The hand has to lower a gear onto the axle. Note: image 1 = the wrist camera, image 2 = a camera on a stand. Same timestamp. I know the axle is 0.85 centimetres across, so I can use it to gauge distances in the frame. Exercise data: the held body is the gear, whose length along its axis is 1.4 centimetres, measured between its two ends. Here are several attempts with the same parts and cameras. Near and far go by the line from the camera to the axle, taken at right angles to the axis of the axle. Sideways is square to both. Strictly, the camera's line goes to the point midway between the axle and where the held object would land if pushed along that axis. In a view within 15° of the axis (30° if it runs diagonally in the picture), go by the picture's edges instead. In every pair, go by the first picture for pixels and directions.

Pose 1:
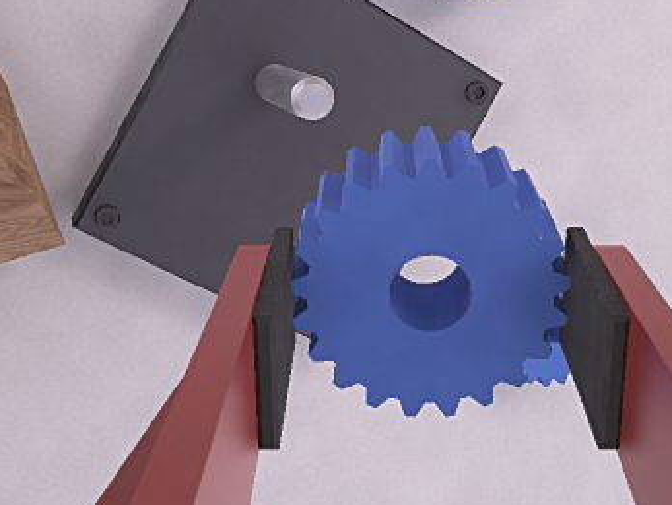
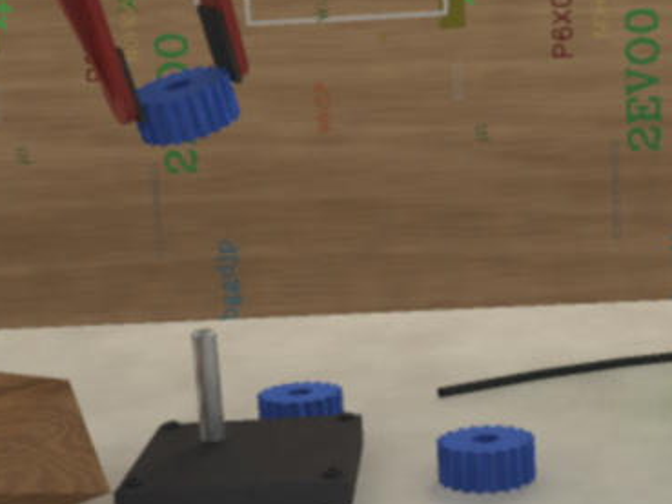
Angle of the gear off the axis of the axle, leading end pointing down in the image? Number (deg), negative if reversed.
-16
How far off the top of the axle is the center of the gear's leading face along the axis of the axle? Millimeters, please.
69.9 mm

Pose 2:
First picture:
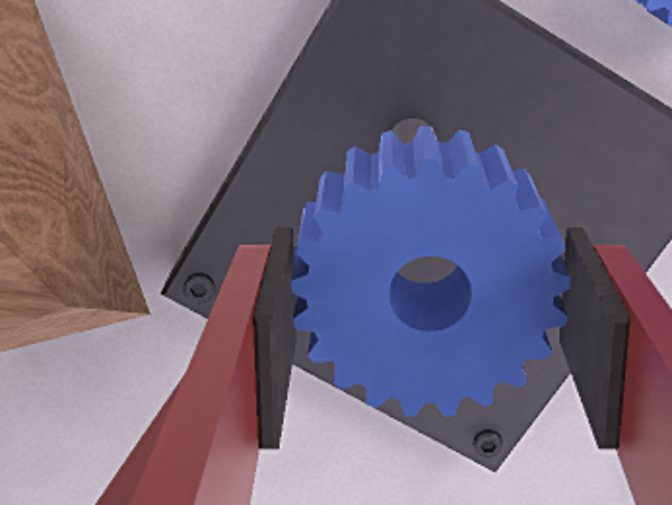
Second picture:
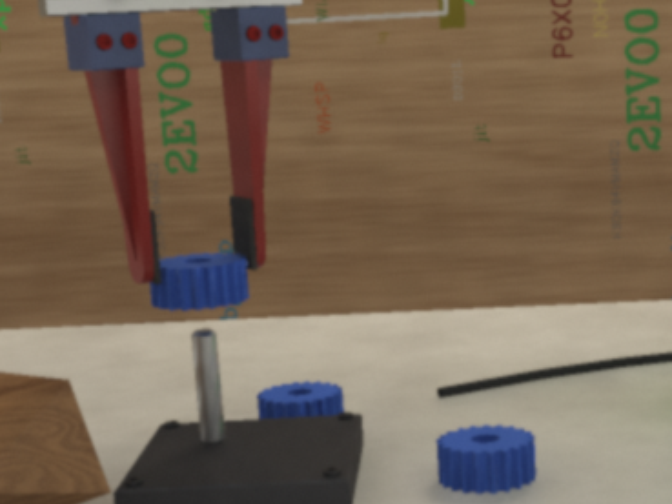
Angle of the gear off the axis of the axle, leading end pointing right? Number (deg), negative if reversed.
0
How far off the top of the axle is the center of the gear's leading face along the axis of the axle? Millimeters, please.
10.2 mm

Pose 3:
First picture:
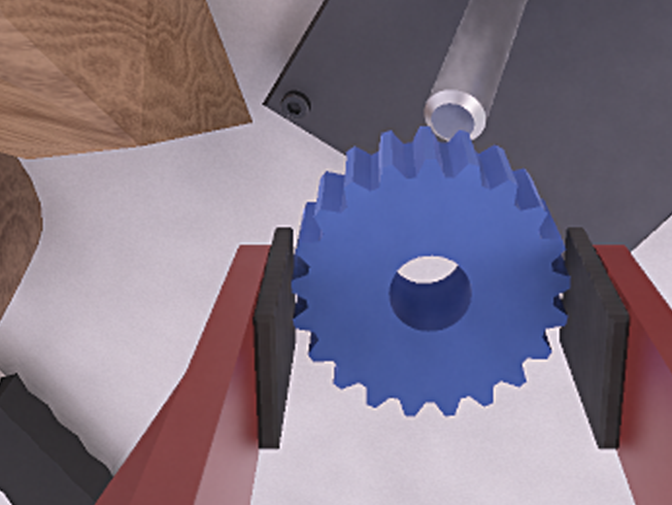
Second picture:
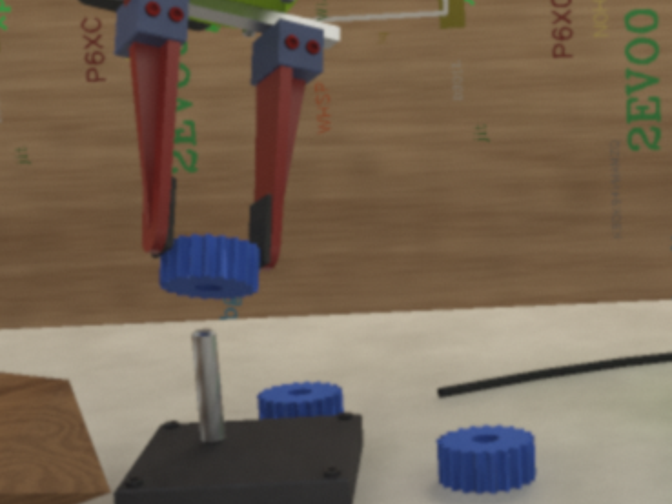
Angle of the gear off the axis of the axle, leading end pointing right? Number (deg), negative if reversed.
-9
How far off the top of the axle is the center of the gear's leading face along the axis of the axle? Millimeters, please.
15.9 mm
